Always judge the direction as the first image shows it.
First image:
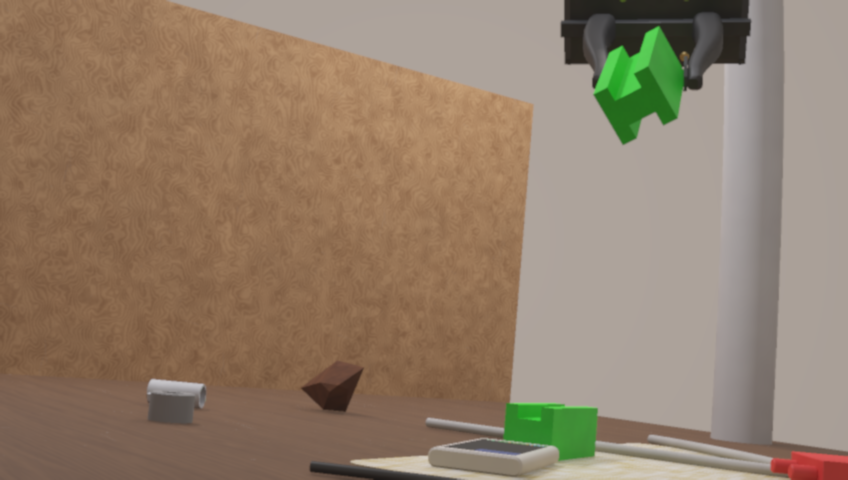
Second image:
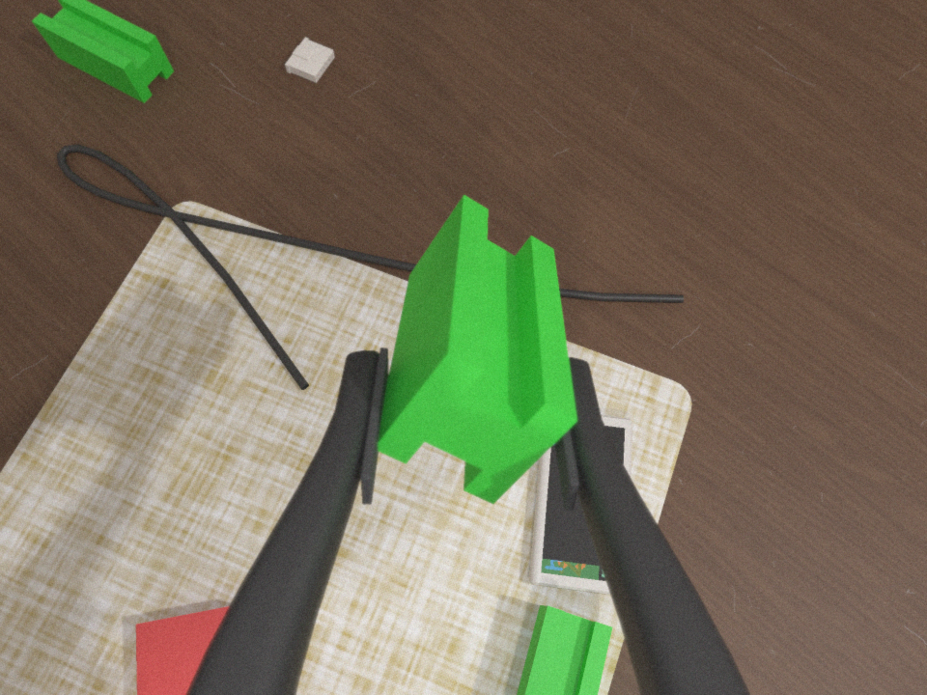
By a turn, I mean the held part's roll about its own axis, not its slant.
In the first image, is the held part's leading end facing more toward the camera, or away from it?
toward
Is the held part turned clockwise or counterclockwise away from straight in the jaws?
counterclockwise
